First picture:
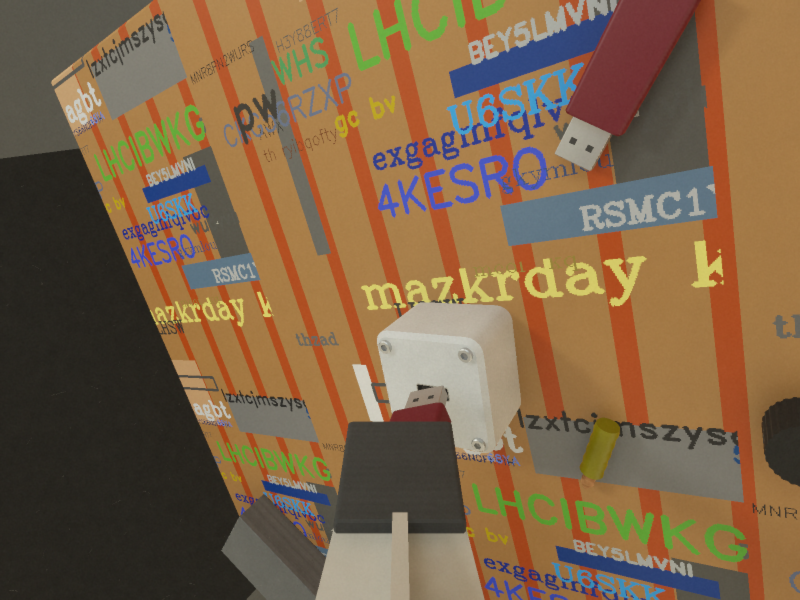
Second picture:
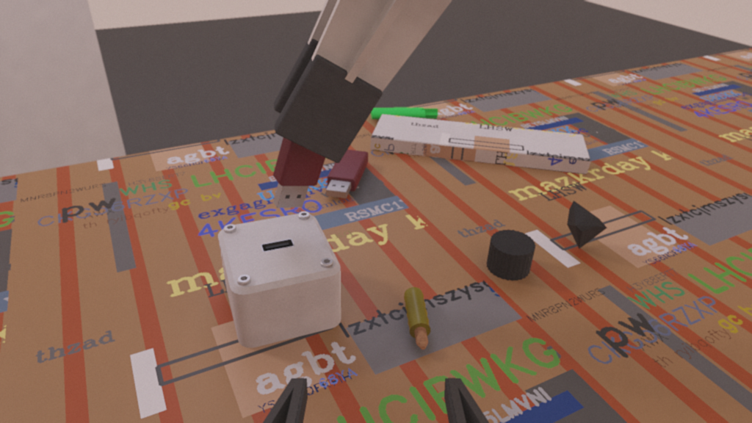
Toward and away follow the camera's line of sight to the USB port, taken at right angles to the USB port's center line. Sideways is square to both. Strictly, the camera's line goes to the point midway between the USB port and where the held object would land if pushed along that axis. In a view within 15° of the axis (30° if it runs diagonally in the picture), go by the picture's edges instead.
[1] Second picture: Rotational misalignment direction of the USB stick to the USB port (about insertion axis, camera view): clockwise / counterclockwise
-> counterclockwise
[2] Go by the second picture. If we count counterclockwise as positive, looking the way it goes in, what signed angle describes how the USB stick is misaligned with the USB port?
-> 11°
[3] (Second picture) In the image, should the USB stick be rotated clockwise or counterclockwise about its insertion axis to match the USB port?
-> clockwise
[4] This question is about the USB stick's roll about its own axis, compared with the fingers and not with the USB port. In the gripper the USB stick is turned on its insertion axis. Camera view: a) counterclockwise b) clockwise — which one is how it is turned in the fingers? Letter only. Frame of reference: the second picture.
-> a
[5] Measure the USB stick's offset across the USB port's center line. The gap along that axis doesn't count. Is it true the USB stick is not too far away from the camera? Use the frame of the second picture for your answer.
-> No
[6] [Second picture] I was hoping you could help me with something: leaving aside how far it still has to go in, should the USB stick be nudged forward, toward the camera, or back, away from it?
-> forward
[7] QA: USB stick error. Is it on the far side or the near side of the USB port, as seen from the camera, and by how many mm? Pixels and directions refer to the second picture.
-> Far side, 9.7 mm
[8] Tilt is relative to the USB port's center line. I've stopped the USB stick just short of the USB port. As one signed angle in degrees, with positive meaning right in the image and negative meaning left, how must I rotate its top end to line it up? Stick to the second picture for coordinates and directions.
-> -17°
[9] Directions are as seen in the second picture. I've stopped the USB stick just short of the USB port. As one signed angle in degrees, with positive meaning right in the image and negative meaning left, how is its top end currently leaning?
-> 17°
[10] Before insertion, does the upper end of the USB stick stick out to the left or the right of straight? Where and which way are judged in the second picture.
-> right
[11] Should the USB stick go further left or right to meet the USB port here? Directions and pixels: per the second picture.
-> left
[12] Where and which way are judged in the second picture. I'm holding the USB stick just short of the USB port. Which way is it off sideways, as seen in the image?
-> Right.
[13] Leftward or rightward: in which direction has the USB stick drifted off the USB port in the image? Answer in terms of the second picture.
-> Rightward
